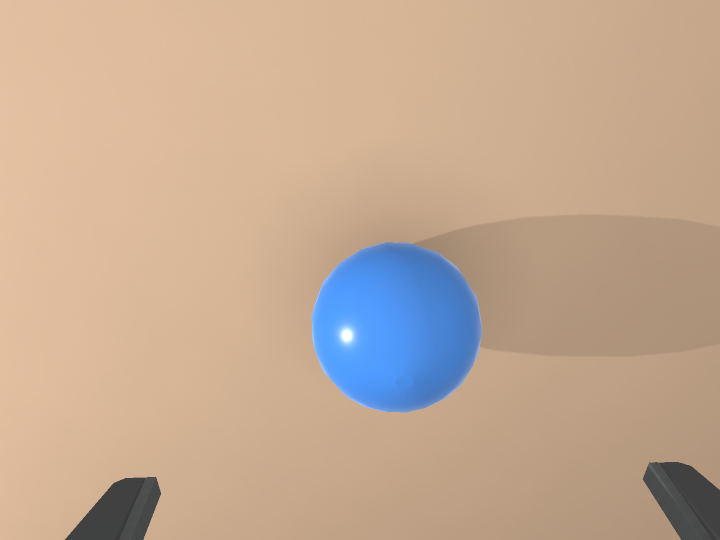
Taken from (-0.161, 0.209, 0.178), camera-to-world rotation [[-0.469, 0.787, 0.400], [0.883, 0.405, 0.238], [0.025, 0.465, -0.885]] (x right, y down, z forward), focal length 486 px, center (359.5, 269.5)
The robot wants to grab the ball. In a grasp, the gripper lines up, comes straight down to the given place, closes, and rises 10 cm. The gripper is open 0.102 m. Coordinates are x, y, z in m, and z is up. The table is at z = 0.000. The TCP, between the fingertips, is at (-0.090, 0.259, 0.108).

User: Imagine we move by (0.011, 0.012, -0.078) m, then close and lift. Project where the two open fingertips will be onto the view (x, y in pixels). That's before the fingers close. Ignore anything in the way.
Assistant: (254, 329) and (532, 322)

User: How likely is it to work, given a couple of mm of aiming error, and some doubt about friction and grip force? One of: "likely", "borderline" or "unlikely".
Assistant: likely

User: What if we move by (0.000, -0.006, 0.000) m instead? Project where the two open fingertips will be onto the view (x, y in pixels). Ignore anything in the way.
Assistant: (129, 474) and (621, 460)

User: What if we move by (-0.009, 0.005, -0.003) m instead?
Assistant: (198, 454) and (681, 440)
